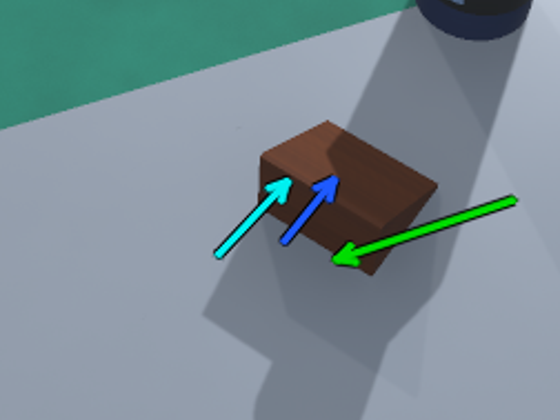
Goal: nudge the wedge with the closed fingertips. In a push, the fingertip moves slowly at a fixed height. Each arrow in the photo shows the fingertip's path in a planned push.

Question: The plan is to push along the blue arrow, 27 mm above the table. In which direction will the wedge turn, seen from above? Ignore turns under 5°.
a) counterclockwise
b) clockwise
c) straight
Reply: c
